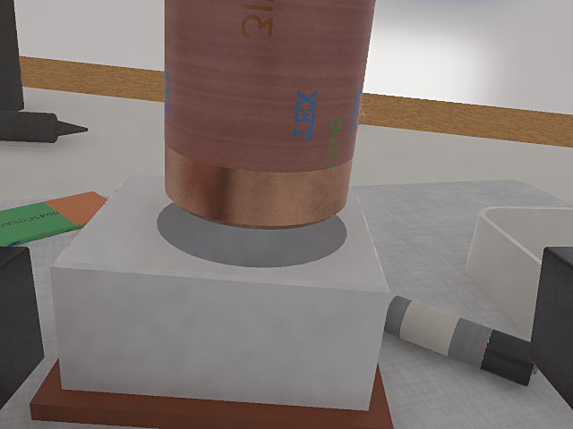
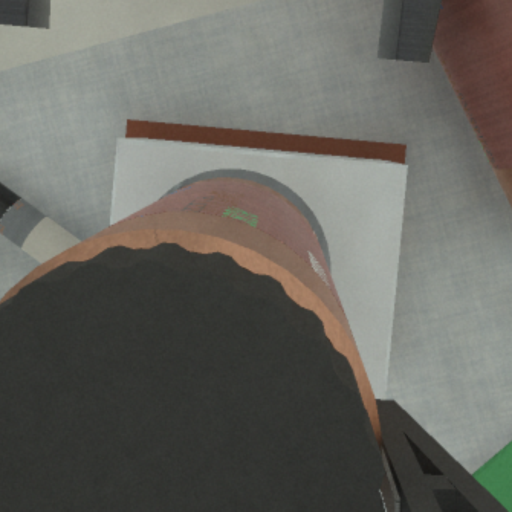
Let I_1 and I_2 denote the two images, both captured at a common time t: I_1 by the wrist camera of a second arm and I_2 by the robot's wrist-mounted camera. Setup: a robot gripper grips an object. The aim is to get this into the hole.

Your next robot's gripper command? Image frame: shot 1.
It's lined up and straight, so guide it straight in.
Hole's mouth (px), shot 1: (253, 221)
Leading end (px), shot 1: (256, 194)
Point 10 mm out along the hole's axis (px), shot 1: (255, 192)
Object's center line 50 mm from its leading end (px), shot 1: (268, 22)
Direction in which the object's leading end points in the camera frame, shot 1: [-0.09, 0.92, 0.39]
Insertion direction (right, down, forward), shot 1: [-0.09, 0.92, 0.39]
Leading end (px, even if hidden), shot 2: (226, 274)
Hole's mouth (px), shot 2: (230, 268)
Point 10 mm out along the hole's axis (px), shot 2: (228, 274)
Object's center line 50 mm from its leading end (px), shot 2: (208, 322)
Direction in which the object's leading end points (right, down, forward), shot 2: [0.06, -0.02, 1.00]
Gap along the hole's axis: 9.2 mm
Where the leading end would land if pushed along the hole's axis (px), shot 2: (228, 268)
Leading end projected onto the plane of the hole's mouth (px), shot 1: (254, 221)
